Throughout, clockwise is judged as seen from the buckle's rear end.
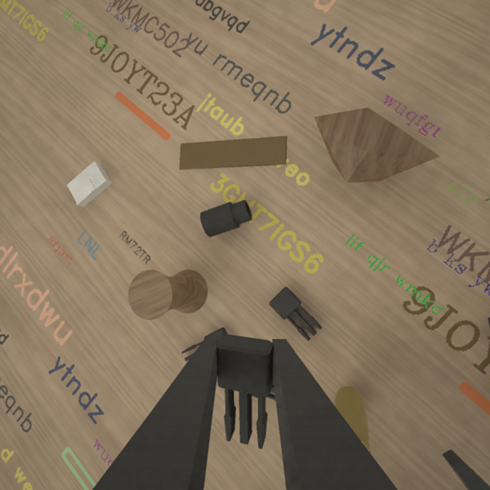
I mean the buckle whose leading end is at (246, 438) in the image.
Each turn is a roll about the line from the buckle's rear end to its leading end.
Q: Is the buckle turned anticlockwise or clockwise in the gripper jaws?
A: clockwise
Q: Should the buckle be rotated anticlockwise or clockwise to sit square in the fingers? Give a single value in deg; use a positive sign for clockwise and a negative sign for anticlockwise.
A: -17
